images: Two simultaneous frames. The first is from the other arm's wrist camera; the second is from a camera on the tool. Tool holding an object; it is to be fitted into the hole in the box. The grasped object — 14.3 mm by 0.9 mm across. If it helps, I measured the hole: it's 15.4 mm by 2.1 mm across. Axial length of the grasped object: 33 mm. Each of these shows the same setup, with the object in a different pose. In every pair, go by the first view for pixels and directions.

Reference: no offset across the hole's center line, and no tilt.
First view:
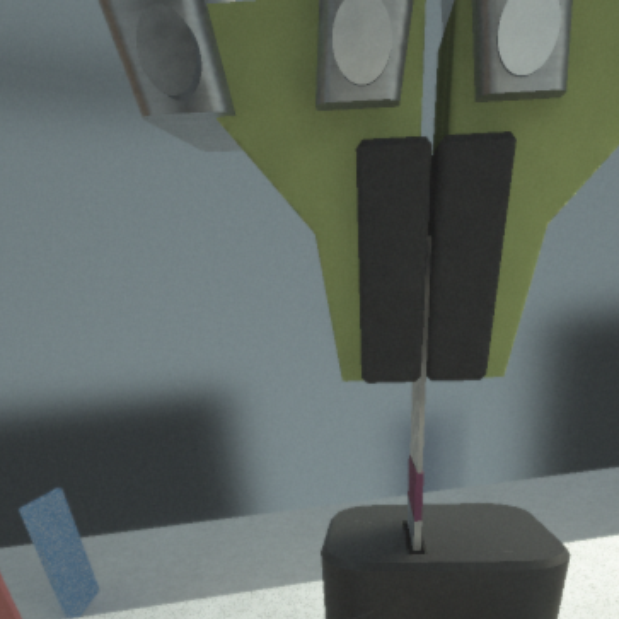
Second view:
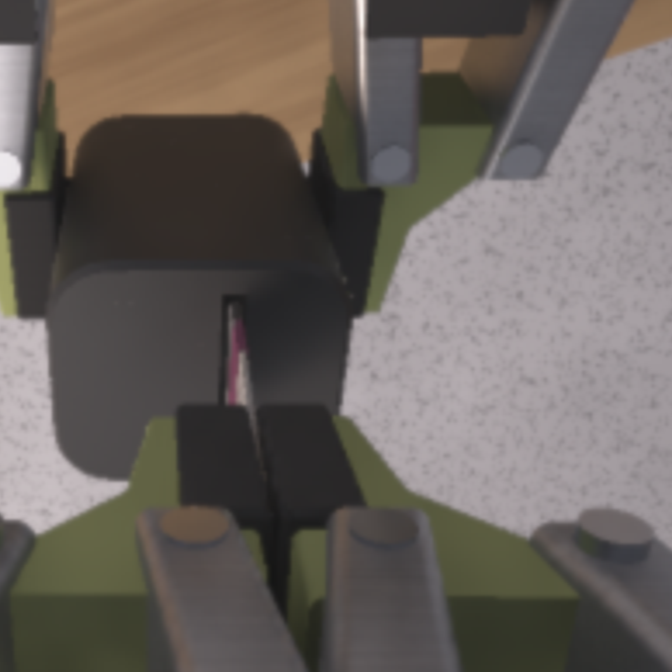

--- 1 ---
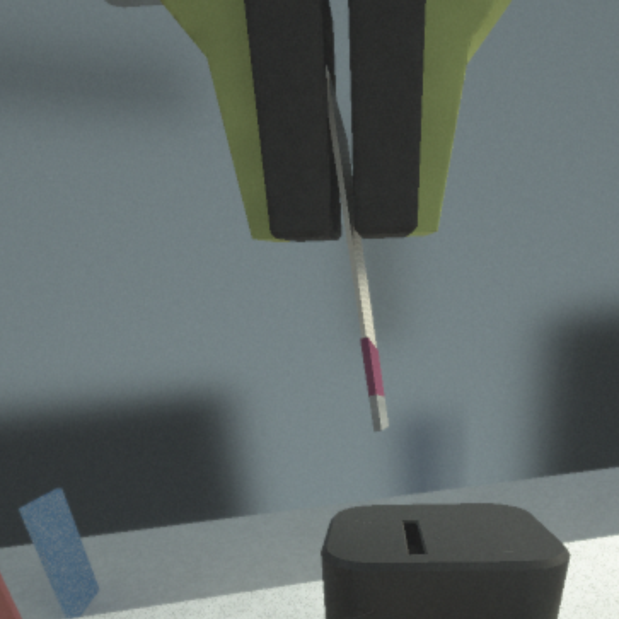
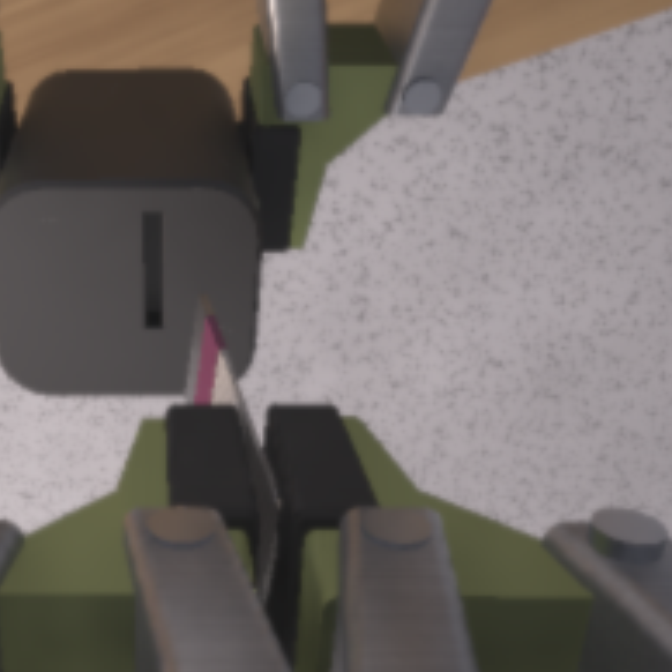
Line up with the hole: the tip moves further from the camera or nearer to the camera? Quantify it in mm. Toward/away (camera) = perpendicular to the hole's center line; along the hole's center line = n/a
2.2 mm nearer

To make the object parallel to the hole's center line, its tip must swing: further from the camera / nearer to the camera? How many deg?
4° further

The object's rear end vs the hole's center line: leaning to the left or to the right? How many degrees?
9° left
